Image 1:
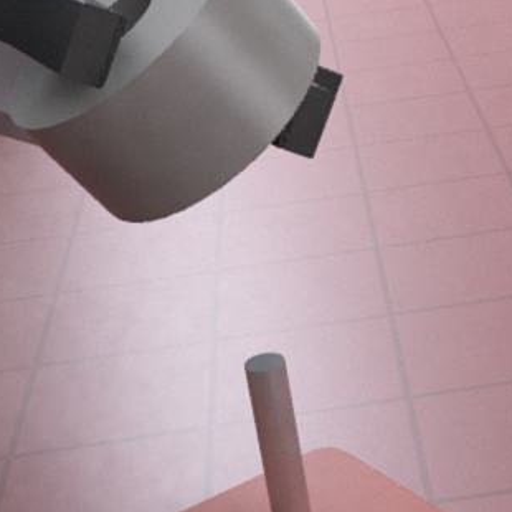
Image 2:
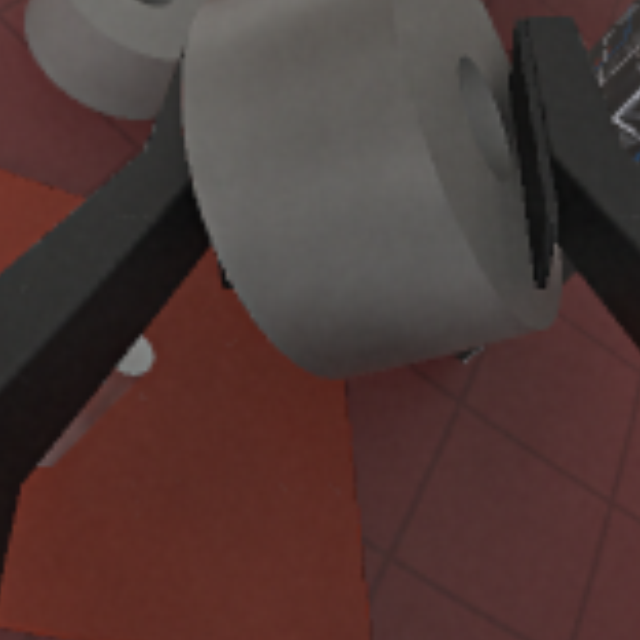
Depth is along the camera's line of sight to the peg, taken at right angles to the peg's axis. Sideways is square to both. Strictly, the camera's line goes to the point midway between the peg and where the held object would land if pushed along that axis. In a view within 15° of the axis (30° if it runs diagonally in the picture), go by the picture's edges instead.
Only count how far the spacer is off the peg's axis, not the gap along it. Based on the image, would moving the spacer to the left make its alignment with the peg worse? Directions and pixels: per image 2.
No
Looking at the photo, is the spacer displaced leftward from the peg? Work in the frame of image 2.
No
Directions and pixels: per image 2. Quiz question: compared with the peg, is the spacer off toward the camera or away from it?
Away from it
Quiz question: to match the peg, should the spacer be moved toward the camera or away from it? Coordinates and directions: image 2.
Toward it
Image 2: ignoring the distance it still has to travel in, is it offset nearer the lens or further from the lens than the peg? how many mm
further from the lens, 1.0 mm
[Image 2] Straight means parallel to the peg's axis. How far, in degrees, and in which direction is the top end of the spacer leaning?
29.2° to the right
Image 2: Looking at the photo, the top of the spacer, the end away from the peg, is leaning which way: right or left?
right
